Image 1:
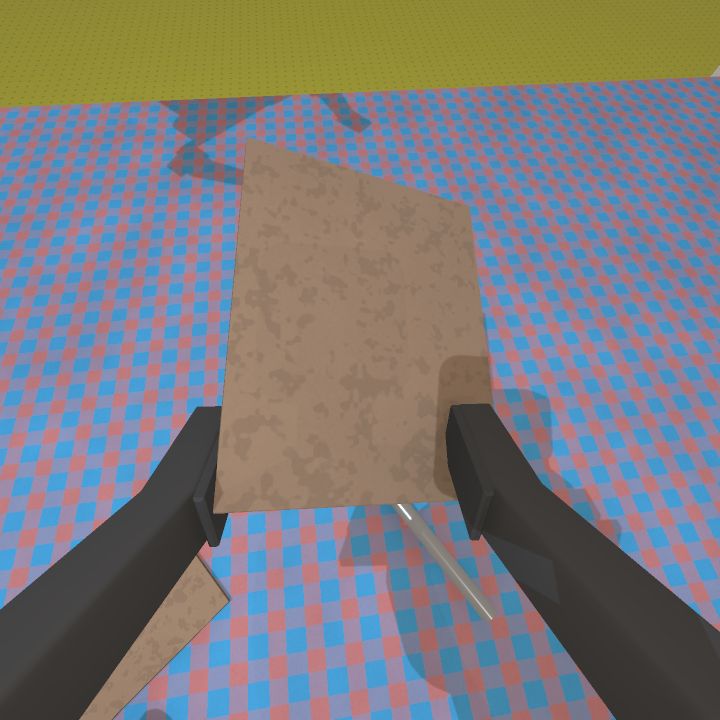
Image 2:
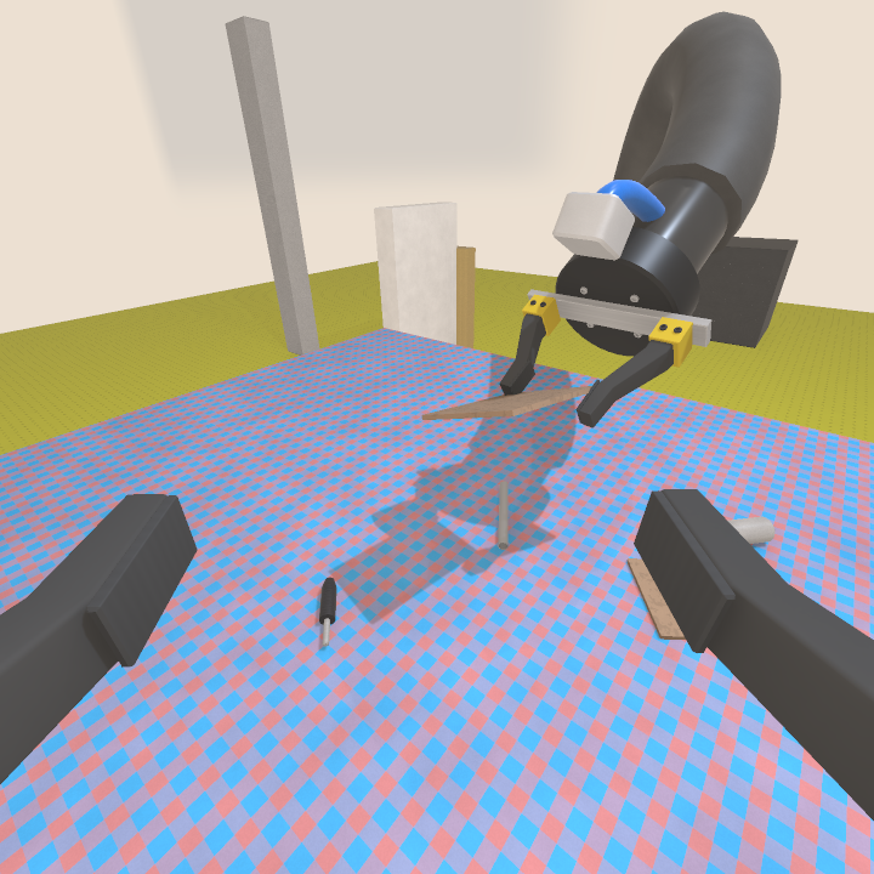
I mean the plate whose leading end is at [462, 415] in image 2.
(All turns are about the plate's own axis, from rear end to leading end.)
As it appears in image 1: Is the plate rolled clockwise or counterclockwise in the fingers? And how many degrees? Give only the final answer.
20.8° clockwise

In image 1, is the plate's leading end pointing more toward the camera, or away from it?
away

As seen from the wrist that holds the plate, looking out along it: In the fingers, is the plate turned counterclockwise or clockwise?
clockwise

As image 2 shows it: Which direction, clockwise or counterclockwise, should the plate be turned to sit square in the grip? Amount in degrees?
20.8° clockwise
